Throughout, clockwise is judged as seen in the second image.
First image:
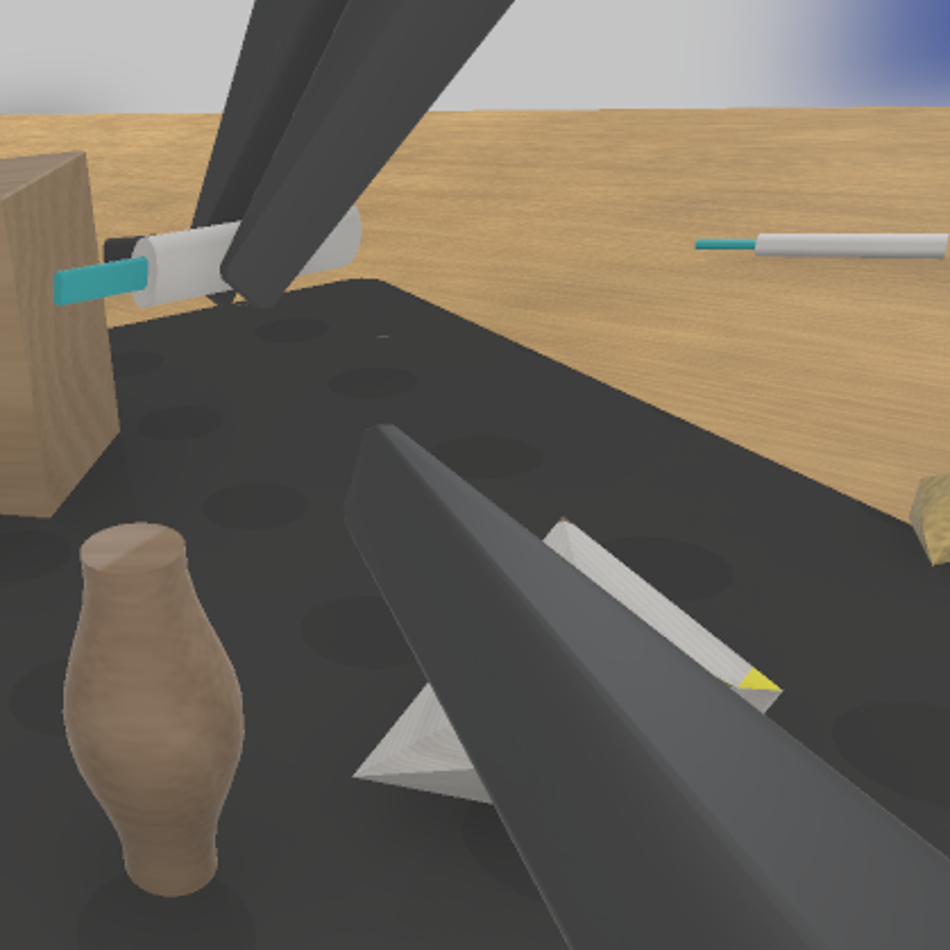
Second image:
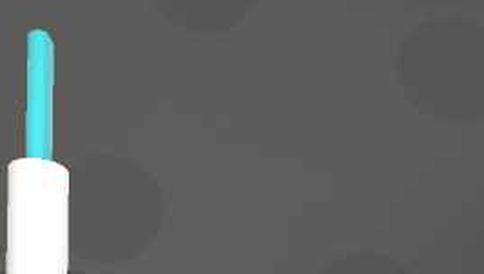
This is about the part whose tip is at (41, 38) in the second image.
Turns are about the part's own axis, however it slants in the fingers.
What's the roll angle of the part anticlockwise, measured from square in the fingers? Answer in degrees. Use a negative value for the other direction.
14
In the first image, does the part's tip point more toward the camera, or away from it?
Toward
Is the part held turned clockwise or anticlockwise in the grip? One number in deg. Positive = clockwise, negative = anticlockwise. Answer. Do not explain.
-14
